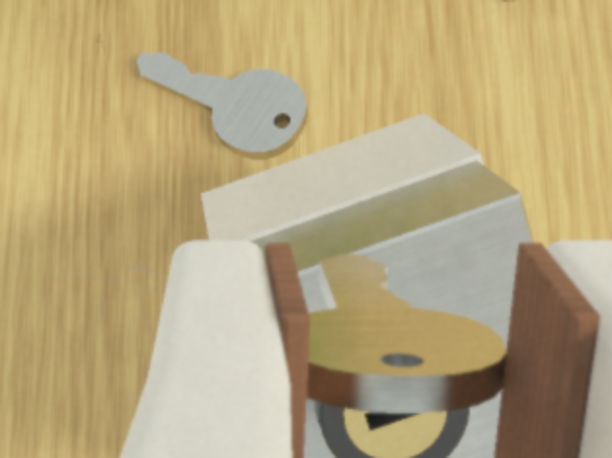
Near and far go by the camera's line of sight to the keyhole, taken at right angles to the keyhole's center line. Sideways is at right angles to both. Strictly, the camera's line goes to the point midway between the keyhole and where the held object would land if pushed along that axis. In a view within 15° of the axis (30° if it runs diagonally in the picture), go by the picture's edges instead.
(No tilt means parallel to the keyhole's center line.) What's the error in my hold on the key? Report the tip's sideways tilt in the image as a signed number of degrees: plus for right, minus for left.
1.6°
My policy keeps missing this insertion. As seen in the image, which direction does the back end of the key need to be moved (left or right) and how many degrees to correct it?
Right, 1.6 degrees
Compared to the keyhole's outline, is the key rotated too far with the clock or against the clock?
with
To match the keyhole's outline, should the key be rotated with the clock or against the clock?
against
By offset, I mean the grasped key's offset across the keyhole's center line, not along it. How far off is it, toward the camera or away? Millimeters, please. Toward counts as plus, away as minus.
+25.3 mm
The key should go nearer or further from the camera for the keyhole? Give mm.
Further, 25.3 mm.
